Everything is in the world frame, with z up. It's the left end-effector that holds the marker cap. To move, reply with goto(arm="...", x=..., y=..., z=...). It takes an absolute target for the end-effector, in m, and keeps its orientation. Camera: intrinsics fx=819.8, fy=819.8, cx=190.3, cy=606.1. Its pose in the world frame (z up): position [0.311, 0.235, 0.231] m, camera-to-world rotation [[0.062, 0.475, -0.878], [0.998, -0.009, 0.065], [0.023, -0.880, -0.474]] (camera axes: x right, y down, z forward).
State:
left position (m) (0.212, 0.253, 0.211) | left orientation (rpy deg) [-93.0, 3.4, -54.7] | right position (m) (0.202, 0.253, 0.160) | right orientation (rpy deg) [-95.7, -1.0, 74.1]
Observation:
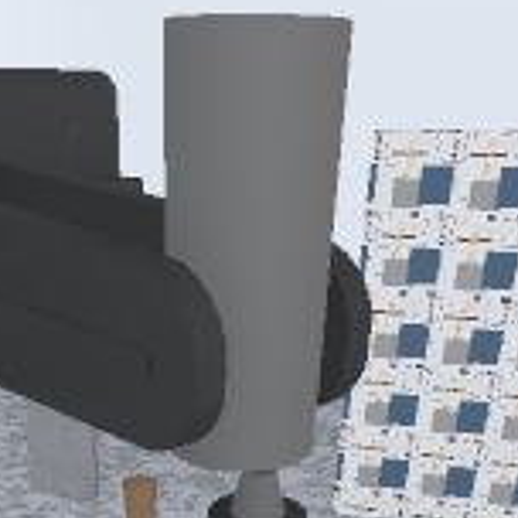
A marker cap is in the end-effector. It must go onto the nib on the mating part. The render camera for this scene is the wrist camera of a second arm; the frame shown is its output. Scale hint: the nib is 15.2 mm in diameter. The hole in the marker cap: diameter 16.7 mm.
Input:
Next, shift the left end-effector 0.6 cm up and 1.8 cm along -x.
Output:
goto(arm="left", x=0.194, y=0.253, z=0.217)

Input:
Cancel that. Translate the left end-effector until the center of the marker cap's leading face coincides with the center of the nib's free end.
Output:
goto(arm="left", x=0.212, y=0.256, z=0.208)

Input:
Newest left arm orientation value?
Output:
[-93.0, 3.4, -54.7]
